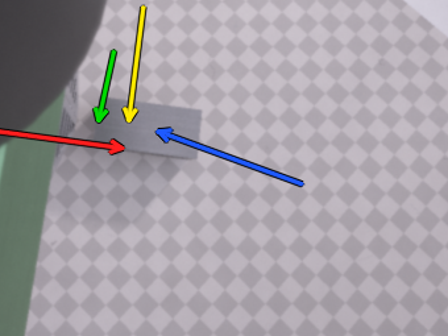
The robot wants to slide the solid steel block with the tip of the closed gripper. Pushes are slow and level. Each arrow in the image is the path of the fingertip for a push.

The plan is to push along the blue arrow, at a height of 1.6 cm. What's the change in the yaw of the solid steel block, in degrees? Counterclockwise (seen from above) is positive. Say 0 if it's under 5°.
0

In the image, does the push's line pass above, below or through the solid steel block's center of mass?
Through it

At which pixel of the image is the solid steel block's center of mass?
[146, 129]

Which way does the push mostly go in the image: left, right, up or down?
left

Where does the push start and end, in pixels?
From [301, 183] to [158, 131]
